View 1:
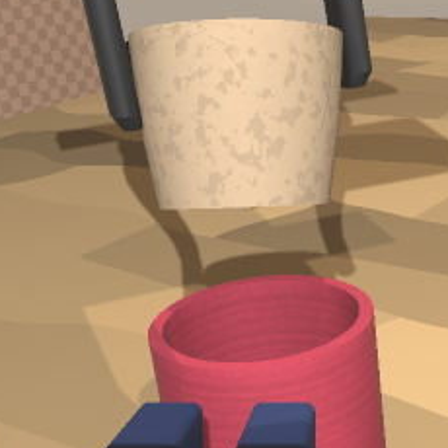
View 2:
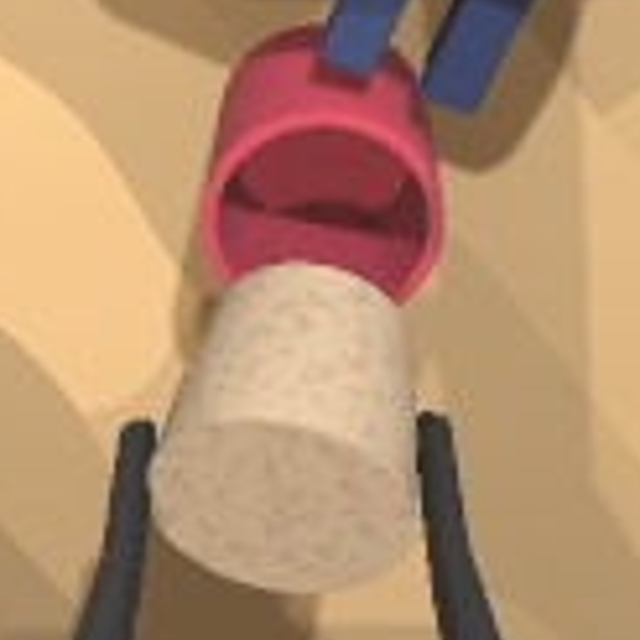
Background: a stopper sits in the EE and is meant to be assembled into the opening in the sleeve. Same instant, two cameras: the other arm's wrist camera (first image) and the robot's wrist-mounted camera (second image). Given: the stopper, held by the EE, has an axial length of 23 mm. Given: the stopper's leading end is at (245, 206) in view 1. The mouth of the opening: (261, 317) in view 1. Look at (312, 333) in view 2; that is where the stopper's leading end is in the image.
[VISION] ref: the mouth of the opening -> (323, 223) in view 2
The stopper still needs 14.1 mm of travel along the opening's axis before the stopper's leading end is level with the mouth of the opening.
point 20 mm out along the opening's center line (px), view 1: (241, 177)
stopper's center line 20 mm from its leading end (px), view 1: (237, 56)
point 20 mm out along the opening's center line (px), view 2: (322, 317)
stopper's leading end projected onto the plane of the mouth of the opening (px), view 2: (314, 266)
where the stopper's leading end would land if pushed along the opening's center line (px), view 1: (258, 300)

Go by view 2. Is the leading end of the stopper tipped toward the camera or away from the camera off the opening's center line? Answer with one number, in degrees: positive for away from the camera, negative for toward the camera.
-15

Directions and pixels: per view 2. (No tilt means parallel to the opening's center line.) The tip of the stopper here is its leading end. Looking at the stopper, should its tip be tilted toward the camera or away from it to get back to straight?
away

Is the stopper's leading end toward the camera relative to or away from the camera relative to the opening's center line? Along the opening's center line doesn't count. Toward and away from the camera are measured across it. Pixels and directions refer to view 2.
away

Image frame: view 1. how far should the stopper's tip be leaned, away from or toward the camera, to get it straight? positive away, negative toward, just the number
+17°

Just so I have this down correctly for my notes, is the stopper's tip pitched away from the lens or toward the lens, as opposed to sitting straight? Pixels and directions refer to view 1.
Toward
